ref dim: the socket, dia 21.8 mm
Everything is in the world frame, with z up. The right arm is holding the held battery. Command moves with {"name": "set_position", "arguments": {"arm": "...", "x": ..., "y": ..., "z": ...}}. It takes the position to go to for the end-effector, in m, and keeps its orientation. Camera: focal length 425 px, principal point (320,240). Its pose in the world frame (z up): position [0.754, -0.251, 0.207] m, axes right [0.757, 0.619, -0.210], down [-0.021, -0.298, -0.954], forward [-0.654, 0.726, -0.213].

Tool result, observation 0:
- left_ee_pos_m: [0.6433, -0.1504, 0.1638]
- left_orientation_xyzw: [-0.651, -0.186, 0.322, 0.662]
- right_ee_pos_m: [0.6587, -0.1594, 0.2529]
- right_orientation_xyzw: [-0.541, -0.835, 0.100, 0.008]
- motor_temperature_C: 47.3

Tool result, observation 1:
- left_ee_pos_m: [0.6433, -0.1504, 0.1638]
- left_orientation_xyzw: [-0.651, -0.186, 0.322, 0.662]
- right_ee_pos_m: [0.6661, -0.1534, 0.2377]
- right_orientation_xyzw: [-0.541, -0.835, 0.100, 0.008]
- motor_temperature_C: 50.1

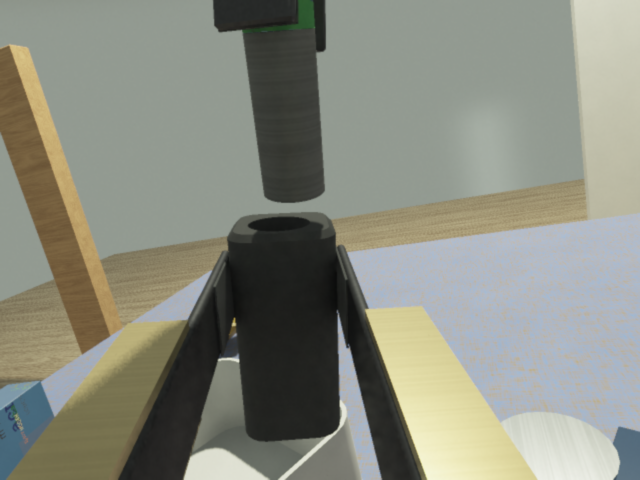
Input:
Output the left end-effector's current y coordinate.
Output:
-0.1504 m
